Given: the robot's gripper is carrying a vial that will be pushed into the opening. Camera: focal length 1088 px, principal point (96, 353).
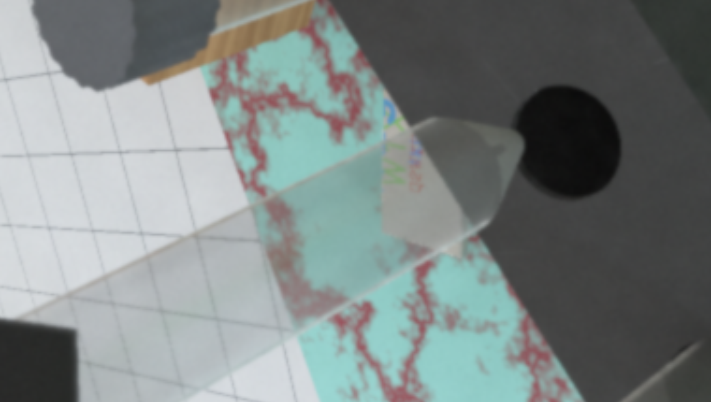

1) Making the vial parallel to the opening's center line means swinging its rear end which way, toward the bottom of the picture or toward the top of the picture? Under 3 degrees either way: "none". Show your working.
Tip at (510, 143)
50 mm back along its center line: (272, 270)
If it were straight, that would be at (270, 271)
The difference has a component of 0.3 px toward the bottom of the picture
At about 8.31 px/mm, that's 0.3 / 8.31 = 0.0 mm
Its rear end leans asin(0.0 / 50) = 0° that way
So: none

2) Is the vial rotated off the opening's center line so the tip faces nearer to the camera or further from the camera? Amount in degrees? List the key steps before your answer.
Tip at (510, 143)
50 mm back along its center line: (272, 270)
If it were straight, that would be at (270, 271)
The difference has a component of 2.1 px nearer to the camera
At about 5.4 px/mm, that's 2.1 / 5.4 = 0.4 mm
Its rear end leans asin(0.4 / 50) = 0° that way
So: 0 degrees
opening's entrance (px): (563, 144)
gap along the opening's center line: 11.2 mm
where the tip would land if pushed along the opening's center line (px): (554, 120)
